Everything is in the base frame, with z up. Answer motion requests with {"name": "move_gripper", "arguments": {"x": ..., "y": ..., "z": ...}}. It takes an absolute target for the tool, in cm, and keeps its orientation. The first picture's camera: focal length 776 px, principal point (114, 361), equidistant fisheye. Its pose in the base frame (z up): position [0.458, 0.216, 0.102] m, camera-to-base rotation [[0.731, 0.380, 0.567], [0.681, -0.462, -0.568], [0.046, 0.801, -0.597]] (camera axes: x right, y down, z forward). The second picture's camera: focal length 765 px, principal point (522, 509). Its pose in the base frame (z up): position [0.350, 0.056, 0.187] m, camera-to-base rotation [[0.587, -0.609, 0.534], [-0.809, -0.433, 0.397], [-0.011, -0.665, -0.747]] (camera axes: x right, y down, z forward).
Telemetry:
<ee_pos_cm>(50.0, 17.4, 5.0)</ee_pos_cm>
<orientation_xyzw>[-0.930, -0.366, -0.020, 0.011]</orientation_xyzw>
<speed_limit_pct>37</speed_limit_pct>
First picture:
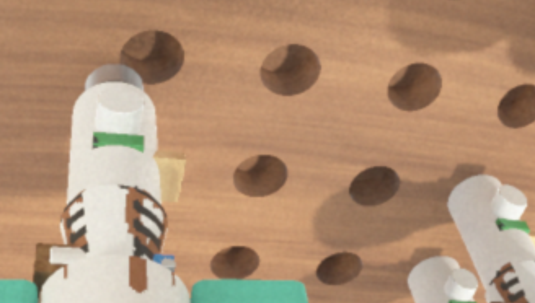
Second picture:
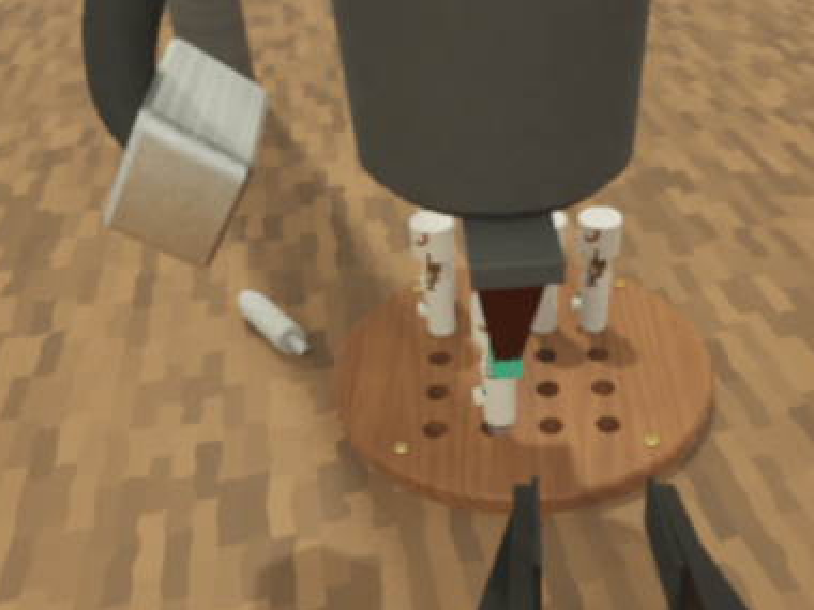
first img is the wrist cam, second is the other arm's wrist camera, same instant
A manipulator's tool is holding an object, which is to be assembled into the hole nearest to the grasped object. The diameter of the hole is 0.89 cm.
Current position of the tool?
(50.0, 17.4, 5.0)
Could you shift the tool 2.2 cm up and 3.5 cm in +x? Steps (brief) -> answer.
Now at (50.0, 17.4, 5.0)
Move by (3.5, 0.0, 2.2)
x: 50.0 + 3.5 = 53.5
y: 17.4 + 0.0 = 17.4
z: 5.0 + 2.2 = 7.2
=> {"name": "move_gripper", "arguments": {"x": 53.5, "y": 17.4, "z": 7.2}}
